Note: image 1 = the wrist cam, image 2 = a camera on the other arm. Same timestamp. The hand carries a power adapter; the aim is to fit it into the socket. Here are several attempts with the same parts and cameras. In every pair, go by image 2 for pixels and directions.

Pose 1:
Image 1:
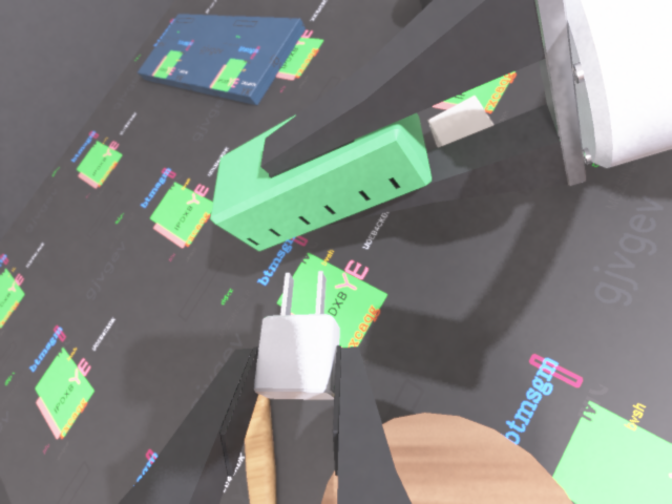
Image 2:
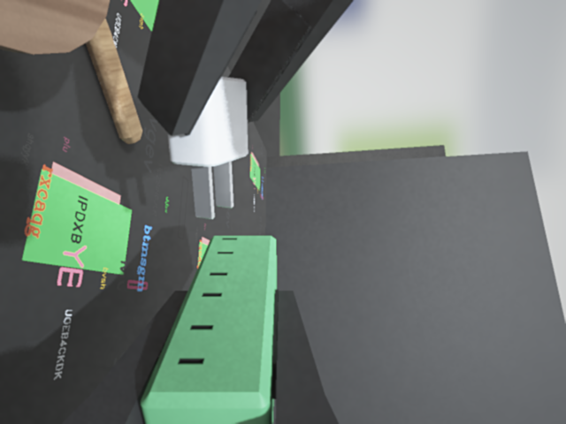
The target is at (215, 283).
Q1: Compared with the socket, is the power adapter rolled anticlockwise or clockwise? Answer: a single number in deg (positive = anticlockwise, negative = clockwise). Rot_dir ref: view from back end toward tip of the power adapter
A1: -21

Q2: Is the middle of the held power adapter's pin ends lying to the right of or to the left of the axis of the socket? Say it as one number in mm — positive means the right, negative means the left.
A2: 2

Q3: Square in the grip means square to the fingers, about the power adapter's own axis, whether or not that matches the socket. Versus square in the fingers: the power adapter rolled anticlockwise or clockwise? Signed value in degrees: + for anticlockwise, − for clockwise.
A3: 9

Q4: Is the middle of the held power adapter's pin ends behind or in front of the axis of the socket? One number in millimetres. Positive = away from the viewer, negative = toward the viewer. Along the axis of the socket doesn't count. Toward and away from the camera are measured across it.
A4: 4

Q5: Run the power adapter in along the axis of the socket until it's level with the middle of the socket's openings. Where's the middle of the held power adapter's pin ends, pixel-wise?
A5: (221, 277)

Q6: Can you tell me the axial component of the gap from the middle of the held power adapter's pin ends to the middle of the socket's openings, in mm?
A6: 27 mm

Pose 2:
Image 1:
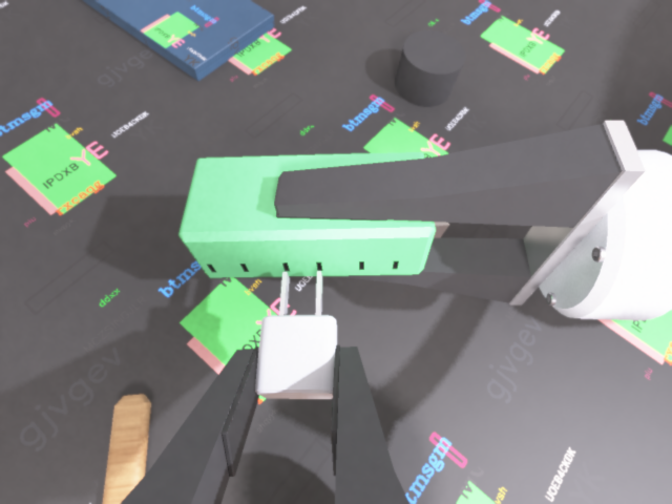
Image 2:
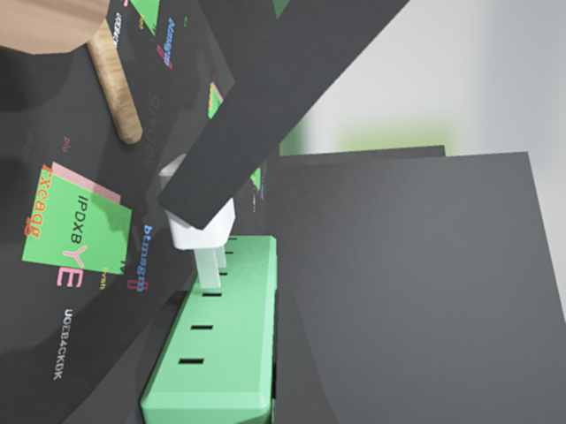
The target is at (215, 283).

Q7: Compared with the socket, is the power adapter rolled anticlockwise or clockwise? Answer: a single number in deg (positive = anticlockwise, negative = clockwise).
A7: 0

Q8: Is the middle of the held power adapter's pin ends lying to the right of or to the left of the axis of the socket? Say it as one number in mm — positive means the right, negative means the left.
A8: 0

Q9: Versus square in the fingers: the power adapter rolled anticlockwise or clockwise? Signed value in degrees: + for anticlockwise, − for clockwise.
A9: -1

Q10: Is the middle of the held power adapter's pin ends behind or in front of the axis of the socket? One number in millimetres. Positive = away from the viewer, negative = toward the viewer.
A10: 0

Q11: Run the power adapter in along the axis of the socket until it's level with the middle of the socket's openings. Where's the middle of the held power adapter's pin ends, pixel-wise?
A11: (215, 284)

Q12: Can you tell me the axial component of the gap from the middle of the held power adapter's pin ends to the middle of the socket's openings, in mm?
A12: 3 mm

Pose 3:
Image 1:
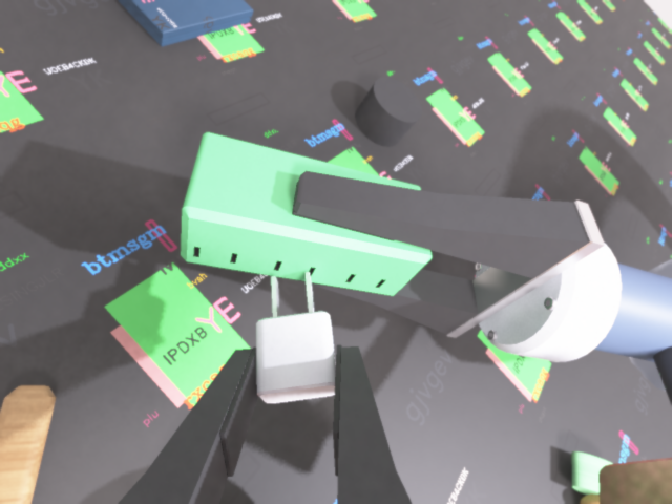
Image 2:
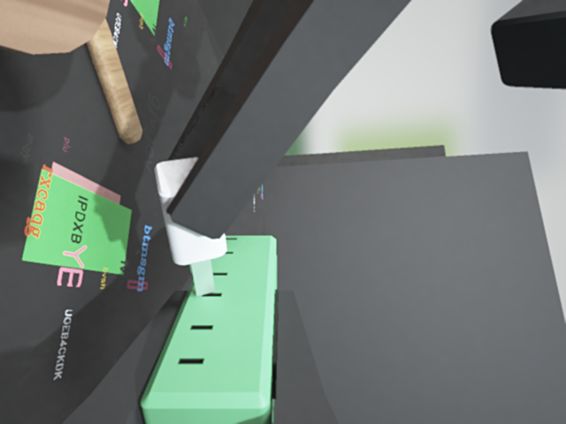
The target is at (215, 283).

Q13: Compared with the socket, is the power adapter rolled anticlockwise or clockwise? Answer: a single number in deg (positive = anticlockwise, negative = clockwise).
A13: 22

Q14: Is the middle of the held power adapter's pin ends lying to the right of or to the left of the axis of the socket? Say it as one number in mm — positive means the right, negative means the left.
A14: -5

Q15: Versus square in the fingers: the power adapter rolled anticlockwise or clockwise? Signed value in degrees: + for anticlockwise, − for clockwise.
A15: 0

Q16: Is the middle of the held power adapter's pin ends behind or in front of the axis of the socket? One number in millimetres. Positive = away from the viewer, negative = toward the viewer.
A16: 1

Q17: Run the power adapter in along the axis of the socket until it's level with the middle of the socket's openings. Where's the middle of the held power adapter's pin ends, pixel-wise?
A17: (202, 283)

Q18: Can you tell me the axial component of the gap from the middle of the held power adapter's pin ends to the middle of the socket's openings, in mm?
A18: 1 mm

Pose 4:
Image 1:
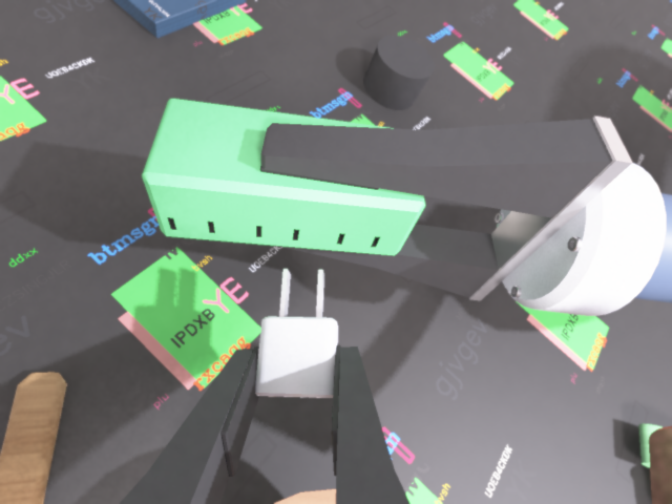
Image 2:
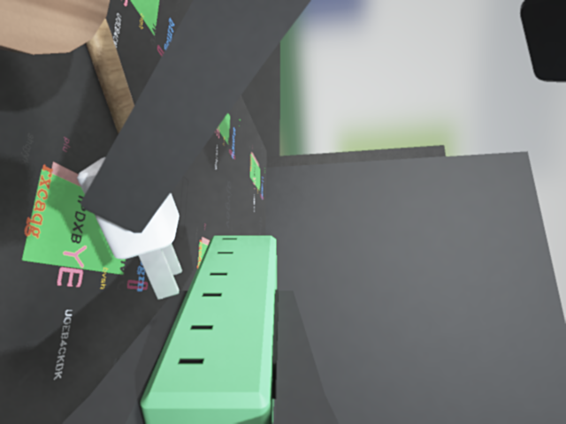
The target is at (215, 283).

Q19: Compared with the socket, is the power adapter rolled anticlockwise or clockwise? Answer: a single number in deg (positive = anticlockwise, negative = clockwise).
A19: 13

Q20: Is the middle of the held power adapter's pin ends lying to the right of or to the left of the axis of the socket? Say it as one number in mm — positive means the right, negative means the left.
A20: -15

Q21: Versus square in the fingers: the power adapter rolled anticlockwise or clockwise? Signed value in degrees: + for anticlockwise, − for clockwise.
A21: 0

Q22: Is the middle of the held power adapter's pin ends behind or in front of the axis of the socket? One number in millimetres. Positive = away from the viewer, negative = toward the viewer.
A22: -7

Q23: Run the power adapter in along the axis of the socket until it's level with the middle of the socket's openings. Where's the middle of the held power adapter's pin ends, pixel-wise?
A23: (174, 302)

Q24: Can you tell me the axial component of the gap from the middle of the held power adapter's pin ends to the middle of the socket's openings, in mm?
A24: 7 mm
